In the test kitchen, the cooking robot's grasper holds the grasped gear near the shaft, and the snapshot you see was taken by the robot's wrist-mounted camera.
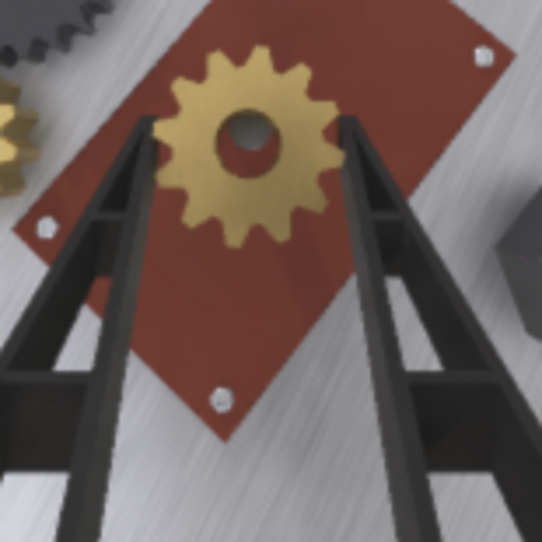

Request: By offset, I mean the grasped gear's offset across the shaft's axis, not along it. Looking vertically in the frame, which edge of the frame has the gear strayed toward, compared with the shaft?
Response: The bottom edge
